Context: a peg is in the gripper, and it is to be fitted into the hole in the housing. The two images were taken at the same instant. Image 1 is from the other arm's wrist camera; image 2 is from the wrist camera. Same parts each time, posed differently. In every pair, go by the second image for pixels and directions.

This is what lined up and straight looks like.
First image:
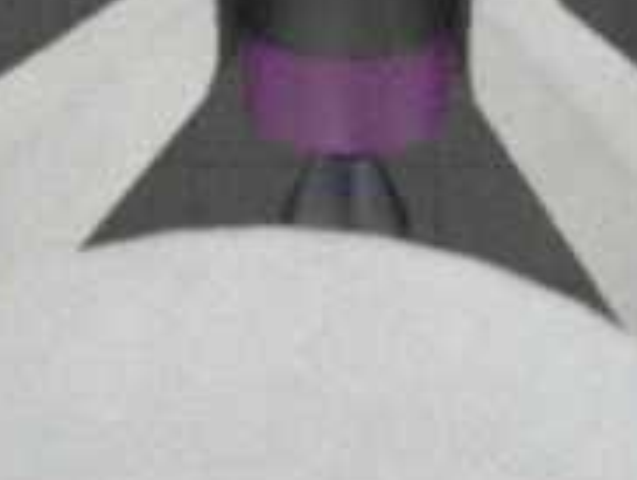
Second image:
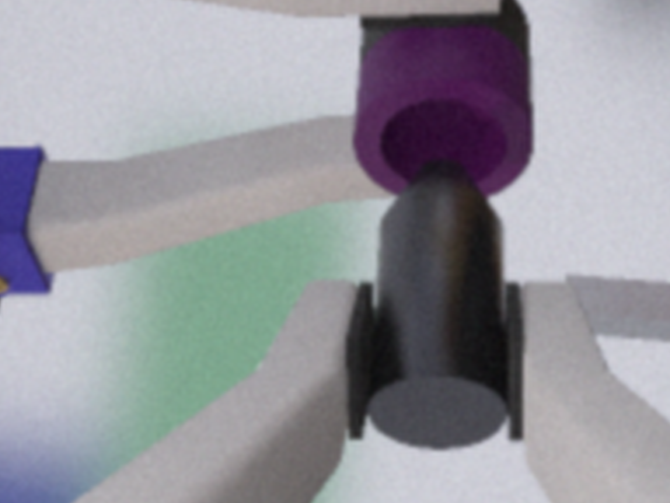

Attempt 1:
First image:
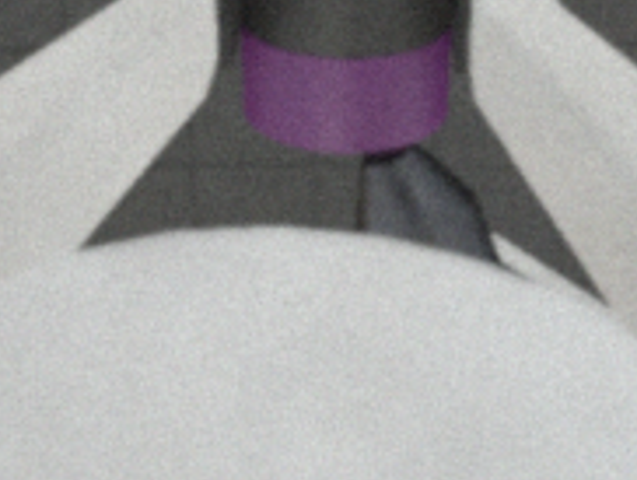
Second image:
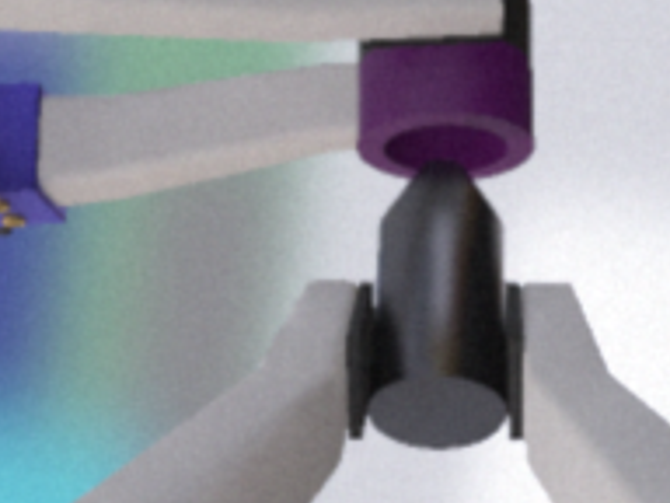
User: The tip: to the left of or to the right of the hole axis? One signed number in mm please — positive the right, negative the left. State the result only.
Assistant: -0.5
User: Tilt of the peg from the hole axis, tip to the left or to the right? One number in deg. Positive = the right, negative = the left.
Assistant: 1
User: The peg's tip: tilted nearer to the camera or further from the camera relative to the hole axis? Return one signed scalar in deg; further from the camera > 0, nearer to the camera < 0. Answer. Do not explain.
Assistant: 21
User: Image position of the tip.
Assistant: [442, 176]

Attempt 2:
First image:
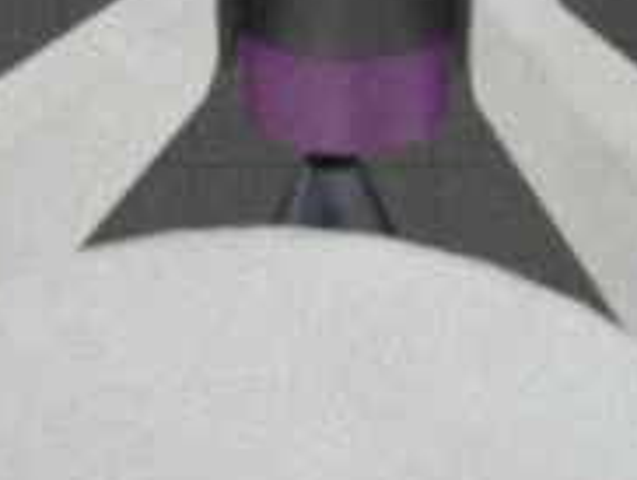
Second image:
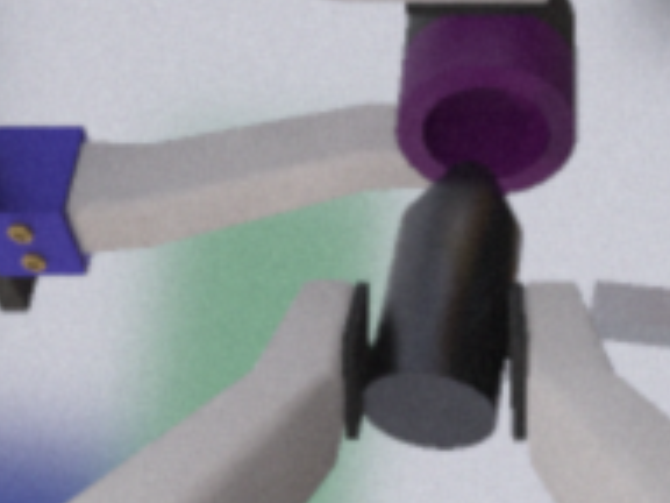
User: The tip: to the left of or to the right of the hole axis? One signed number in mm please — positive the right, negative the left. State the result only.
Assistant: -1.8
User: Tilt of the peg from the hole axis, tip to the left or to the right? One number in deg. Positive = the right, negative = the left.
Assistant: 5
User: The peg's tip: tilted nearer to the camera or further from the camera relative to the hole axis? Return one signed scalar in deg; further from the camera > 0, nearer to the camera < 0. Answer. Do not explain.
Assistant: 0
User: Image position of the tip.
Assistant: [471, 178]

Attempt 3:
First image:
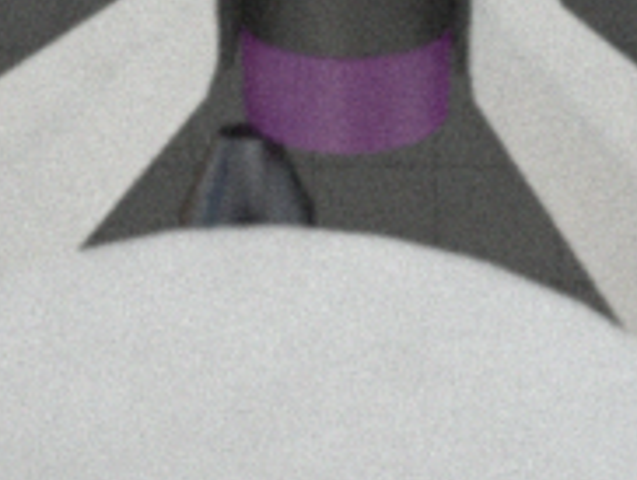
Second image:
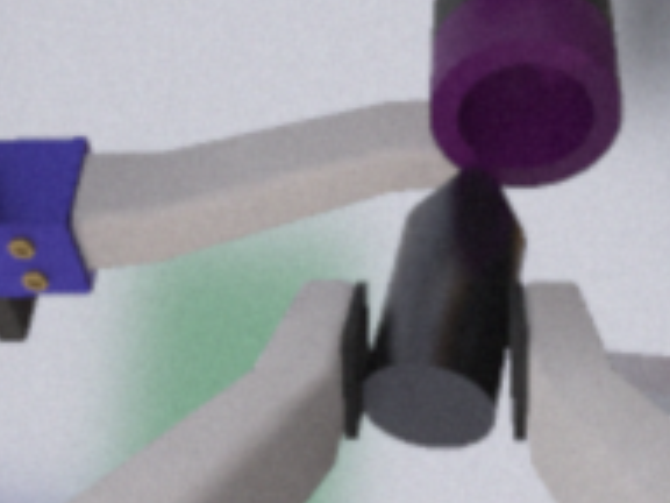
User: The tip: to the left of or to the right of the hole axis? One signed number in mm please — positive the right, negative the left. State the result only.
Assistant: -7.2
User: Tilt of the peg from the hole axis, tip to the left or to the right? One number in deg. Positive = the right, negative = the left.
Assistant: 9
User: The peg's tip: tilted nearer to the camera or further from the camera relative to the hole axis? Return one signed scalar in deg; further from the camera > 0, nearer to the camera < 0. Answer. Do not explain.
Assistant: 1
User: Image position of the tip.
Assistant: [476, 187]
